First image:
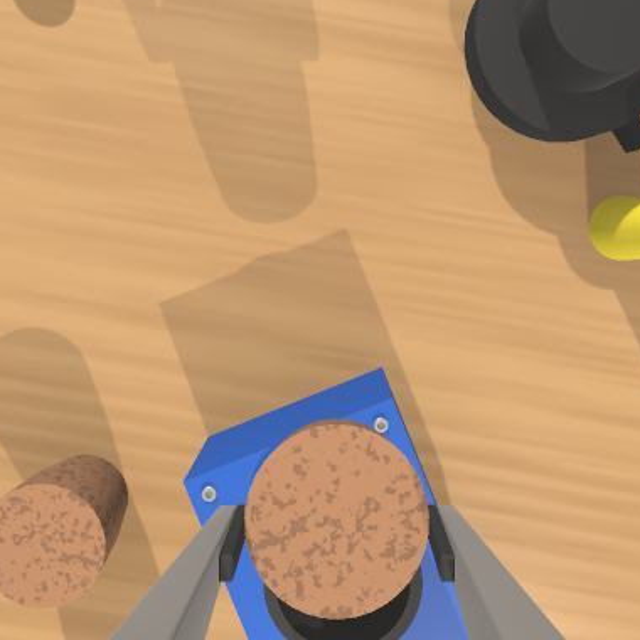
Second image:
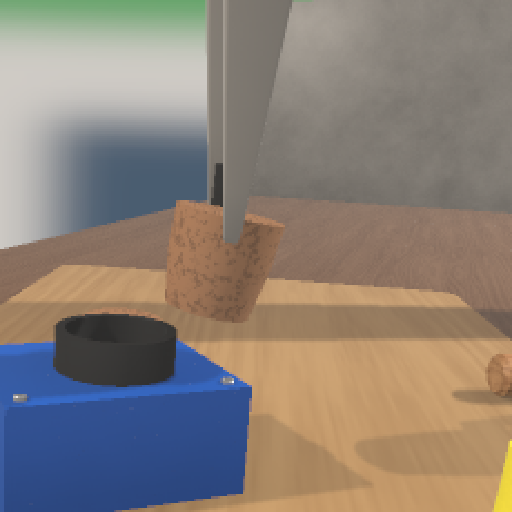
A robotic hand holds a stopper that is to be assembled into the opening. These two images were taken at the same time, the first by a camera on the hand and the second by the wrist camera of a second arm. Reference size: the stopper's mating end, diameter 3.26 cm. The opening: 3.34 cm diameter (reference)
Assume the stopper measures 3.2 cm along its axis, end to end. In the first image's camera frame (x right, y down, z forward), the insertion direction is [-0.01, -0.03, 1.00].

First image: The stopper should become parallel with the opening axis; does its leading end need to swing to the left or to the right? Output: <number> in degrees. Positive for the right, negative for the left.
0

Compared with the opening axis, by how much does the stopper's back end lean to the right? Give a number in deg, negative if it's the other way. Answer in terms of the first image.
0

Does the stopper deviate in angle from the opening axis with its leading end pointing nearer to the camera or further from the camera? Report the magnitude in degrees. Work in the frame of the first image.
further, 10°

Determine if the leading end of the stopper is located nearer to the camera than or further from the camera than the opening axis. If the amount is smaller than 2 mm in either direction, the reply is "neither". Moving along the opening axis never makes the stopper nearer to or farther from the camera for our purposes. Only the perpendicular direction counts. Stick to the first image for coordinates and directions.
nearer
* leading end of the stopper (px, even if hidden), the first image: (335, 481)
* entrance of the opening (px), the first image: (343, 583)
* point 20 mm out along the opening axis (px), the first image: (344, 635)
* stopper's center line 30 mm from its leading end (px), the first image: (336, 517)
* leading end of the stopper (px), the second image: (206, 308)
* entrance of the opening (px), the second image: (115, 328)
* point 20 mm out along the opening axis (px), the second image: (118, 267)
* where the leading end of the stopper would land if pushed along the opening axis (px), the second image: (204, 331)
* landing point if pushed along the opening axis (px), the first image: (335, 469)

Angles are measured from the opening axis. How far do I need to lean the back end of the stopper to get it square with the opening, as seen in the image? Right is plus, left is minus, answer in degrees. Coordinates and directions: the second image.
-10°
